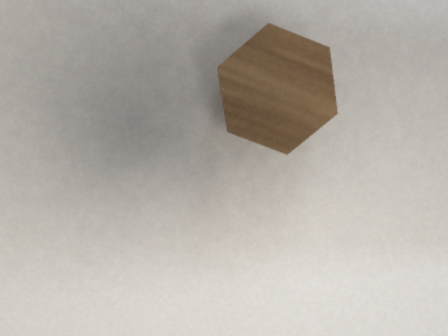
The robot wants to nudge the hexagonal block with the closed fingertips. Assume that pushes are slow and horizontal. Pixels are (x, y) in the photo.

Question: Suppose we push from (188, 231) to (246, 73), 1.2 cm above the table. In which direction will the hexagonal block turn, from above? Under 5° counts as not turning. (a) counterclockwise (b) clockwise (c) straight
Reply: b
